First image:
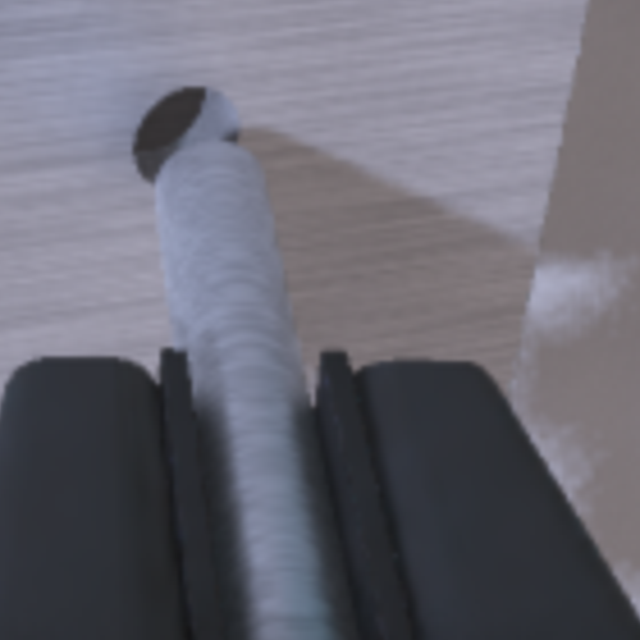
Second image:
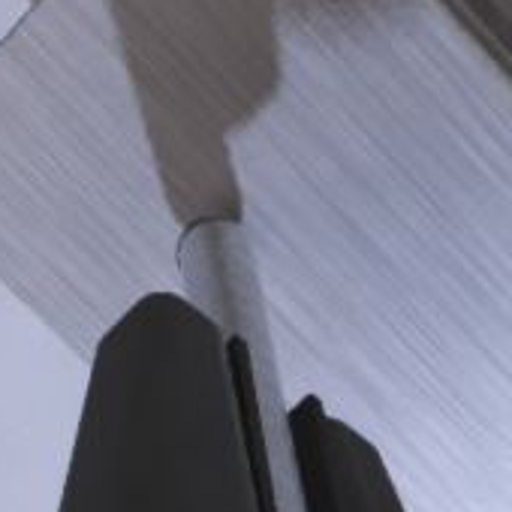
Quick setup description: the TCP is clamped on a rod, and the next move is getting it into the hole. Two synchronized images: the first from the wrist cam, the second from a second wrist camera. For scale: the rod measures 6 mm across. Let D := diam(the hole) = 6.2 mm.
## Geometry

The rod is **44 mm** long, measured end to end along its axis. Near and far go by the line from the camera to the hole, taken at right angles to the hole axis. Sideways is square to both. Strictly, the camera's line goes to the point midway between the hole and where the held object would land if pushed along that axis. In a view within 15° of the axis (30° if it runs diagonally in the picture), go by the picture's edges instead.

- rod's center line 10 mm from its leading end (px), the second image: (227, 317)
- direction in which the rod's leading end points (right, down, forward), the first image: [-0.04, -0.62, 0.79]
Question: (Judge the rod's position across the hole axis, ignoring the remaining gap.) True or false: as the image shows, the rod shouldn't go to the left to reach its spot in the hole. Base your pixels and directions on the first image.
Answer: True
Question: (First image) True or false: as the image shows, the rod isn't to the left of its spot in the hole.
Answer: False
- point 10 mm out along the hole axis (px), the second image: (192, 288)
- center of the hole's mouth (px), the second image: (212, 253)
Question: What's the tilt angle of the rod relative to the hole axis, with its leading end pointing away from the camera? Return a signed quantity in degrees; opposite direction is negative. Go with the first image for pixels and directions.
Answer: 12.1
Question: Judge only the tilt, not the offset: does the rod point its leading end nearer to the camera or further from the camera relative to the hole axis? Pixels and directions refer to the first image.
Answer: further
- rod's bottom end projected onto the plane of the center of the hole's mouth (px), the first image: (185, 161)
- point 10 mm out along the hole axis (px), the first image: (262, 229)
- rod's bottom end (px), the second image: (216, 253)
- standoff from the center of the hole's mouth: 3.5 mm
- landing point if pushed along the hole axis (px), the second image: (223, 242)
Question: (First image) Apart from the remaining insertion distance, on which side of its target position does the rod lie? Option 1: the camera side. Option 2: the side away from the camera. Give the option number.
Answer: 2
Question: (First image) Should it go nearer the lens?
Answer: Yes
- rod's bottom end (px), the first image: (210, 191)
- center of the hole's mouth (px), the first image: (186, 139)
